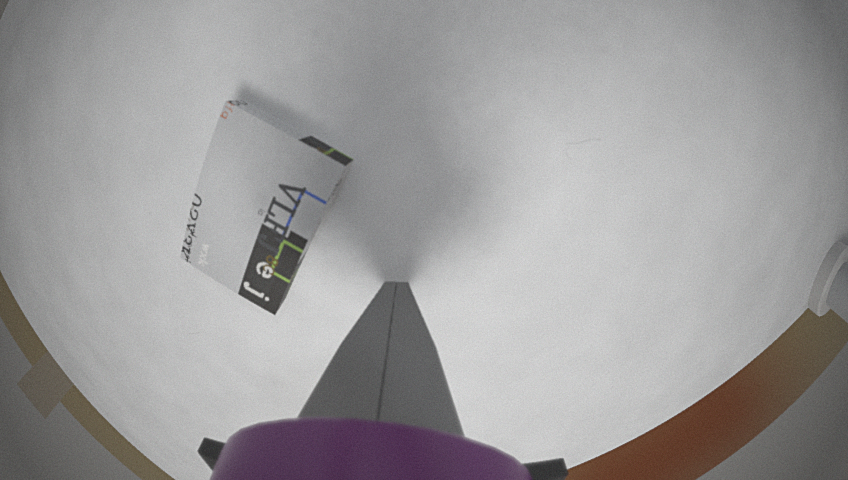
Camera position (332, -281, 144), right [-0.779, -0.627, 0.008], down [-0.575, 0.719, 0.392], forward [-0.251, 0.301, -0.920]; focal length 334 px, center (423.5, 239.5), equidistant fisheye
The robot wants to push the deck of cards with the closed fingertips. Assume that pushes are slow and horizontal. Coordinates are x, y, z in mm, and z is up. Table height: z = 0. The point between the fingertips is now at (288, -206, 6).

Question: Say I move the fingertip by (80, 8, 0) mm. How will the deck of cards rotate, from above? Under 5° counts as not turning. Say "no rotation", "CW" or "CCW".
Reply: no rotation

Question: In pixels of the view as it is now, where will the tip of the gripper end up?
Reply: (254, 207)

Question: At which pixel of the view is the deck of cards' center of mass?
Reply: (254, 211)
